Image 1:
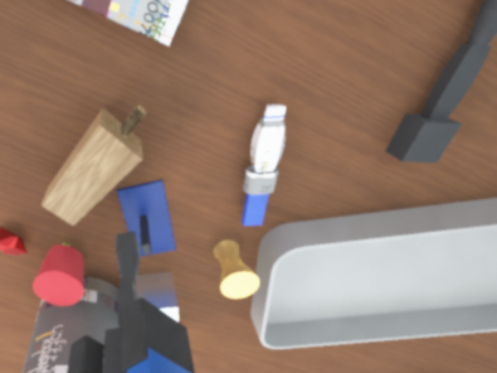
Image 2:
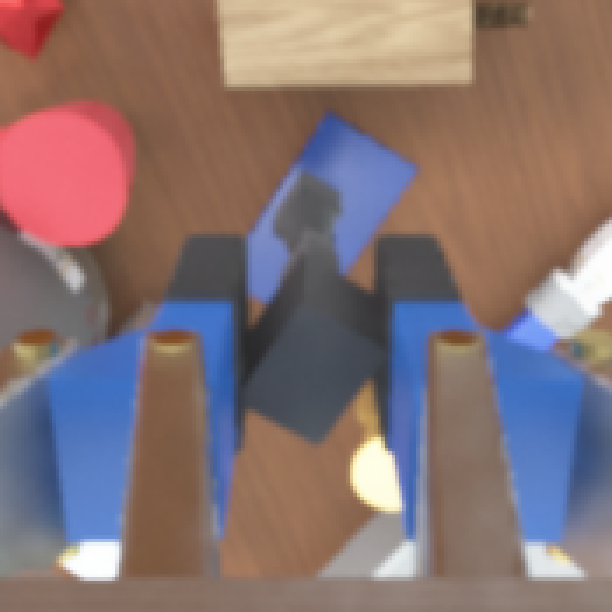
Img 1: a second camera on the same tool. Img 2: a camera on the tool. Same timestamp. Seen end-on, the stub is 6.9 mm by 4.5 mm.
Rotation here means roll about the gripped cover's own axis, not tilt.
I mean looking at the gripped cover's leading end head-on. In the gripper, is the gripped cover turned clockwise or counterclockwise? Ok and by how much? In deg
Counterclockwise, 32°
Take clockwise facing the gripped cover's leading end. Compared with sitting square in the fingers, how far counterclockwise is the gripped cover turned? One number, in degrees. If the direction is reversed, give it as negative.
32
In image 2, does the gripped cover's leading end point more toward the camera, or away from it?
Away
